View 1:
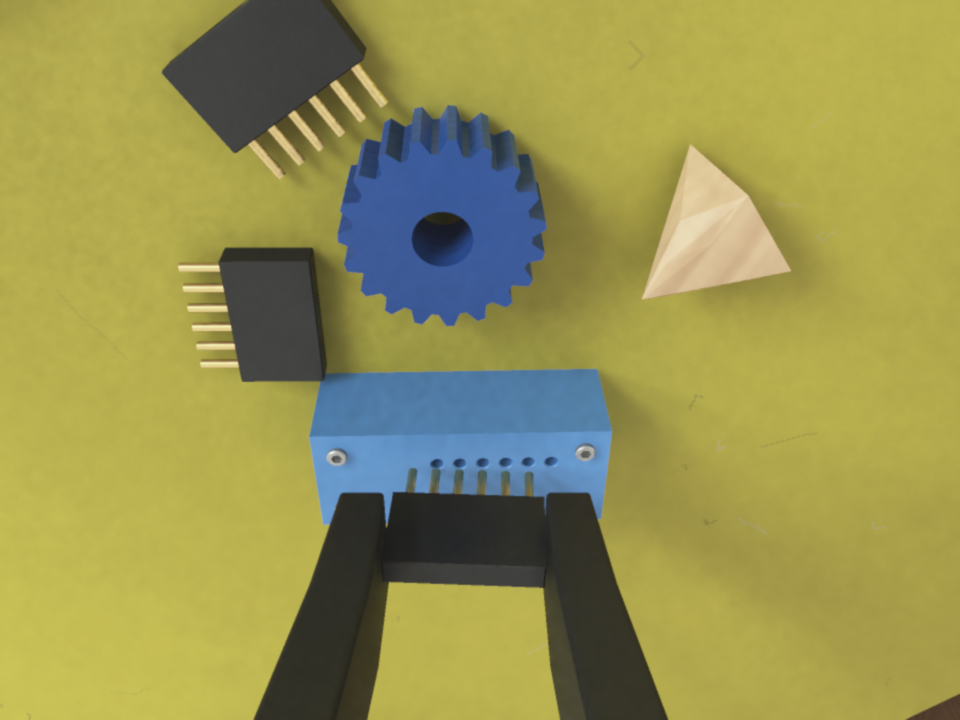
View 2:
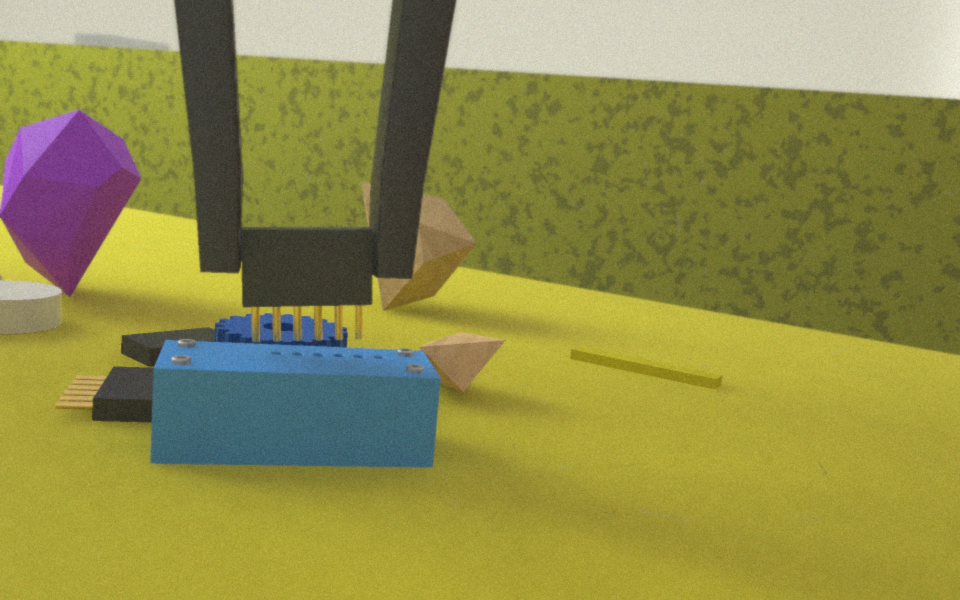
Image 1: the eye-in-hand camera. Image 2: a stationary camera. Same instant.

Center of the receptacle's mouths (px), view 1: [494, 463]
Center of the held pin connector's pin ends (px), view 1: [470, 472]
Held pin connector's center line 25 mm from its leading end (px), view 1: [464, 563]
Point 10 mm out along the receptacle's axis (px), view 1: [496, 495]
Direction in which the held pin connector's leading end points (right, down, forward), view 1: [0.04, -0.59, 0.80]
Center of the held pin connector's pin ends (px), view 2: [308, 339]
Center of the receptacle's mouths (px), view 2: [328, 355]
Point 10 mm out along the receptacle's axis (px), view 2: [331, 316]
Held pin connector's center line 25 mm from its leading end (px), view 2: [307, 240]
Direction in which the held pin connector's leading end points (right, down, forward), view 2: [-0.02, 0.98, 0.19]
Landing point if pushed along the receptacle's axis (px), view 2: [307, 353]
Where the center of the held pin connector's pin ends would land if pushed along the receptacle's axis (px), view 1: [470, 461]
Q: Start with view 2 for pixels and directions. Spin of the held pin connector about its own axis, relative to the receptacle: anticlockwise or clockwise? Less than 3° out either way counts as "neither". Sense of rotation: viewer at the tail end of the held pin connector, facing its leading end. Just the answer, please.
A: neither
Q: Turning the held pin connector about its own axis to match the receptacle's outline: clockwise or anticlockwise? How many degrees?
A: 0°
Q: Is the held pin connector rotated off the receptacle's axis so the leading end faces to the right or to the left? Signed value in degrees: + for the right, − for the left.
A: +4
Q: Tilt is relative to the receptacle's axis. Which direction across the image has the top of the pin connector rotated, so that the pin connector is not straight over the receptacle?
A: Left
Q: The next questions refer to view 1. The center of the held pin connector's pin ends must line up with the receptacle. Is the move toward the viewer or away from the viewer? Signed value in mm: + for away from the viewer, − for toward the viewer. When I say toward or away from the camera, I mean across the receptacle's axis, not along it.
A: +0.9
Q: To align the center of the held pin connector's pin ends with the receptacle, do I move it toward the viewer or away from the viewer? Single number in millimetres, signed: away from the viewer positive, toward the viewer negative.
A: +0.9
